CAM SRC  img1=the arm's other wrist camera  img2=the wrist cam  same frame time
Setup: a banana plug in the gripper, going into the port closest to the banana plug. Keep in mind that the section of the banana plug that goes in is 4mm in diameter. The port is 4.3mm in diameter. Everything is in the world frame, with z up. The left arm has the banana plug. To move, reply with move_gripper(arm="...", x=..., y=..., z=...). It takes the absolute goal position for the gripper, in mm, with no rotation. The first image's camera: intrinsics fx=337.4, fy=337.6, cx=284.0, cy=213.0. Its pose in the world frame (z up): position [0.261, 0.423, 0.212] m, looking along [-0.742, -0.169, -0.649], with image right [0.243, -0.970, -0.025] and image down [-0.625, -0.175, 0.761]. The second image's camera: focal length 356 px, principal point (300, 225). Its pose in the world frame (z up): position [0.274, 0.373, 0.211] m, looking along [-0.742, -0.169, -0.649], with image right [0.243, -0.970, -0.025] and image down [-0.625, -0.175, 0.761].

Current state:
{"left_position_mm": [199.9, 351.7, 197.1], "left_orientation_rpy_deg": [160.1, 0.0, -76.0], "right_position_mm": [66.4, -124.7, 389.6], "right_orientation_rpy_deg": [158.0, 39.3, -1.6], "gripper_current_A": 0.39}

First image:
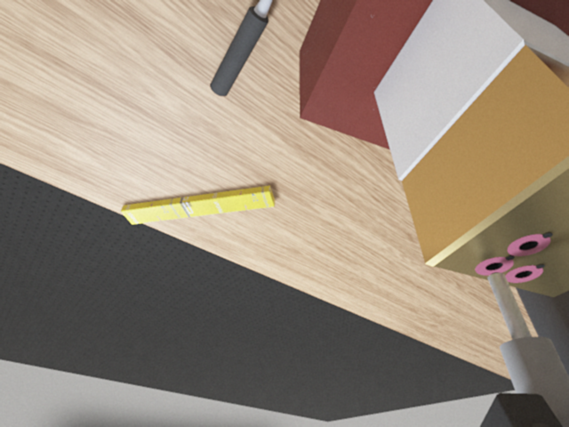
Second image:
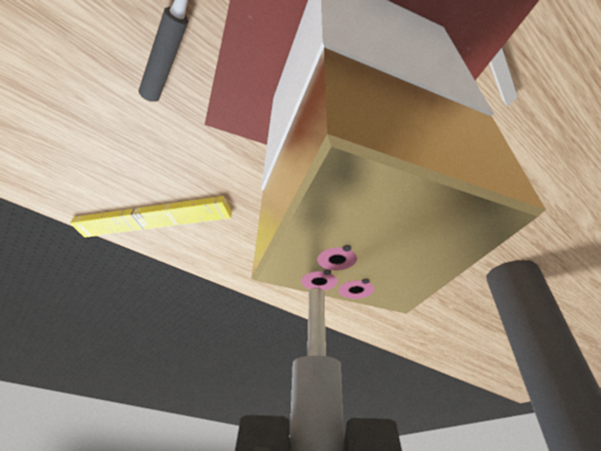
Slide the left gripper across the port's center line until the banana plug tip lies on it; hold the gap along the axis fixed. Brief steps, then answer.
Now at [199.9, 351.7, 197.1]
Move by [0.1, -0.7, 0.0]
x: 199.9 + 0.1 = 200.0
y: 351.7 - 0.7 = 351.0
z: 197.1 + 0.0 = 197.1
Answer: move_gripper(arm="left", x=200.0, y=351.0, z=197.1)
